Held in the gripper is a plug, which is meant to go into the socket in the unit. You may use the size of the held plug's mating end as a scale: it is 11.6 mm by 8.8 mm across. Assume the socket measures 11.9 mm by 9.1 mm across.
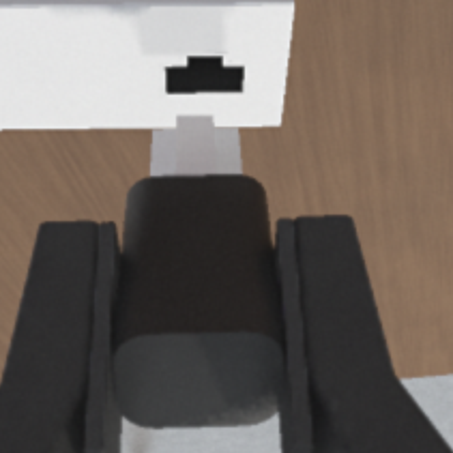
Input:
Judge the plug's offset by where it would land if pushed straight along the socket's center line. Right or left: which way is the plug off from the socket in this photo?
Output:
It's off to the left.
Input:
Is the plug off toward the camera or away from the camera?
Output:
toward the camera
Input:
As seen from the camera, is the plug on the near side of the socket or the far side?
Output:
near
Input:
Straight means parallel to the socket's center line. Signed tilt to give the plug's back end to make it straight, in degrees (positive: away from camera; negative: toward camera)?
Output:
+21°
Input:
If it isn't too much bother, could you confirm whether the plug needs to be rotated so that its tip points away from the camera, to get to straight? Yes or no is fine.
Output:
No
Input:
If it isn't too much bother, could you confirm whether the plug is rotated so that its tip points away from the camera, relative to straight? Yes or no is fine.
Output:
Yes
